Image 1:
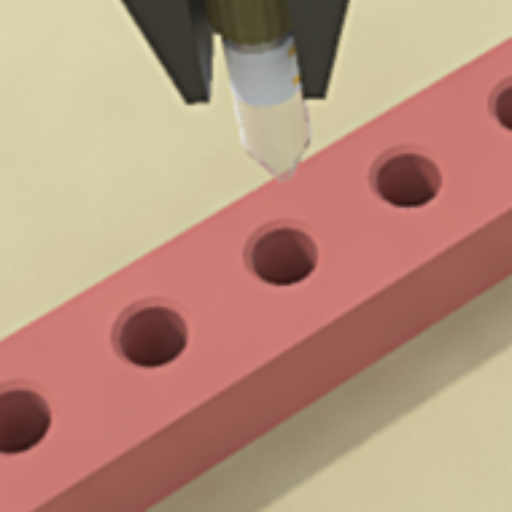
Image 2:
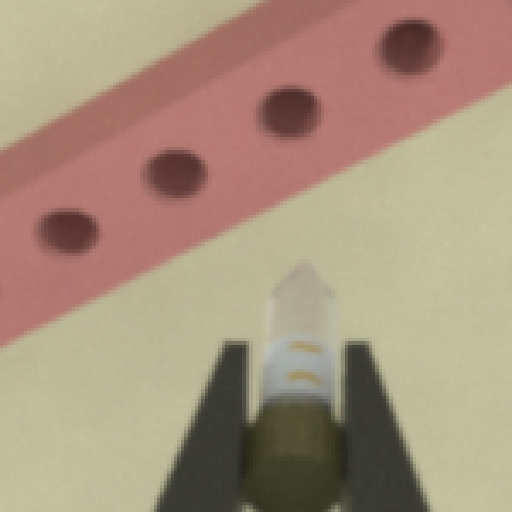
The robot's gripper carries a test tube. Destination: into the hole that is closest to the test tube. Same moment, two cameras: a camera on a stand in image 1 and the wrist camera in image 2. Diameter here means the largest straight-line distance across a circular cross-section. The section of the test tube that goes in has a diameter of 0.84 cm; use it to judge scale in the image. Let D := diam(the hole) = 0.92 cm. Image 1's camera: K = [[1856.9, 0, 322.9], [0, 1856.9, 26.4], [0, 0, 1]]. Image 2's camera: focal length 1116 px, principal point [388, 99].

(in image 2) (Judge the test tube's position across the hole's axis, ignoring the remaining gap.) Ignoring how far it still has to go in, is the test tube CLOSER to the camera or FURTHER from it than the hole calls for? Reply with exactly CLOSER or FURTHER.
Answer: FURTHER
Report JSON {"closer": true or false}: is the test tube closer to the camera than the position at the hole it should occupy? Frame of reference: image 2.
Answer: {"closer": false}
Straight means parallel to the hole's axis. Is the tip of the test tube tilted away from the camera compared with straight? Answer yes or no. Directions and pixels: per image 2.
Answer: yes
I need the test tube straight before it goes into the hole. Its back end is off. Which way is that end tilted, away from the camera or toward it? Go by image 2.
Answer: Toward the camera.
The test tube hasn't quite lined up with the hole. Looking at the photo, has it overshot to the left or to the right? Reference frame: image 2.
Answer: It has overshot to the right.
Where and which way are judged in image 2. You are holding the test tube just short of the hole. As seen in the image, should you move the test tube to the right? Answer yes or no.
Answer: No
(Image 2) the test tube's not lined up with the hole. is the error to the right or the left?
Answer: to the right
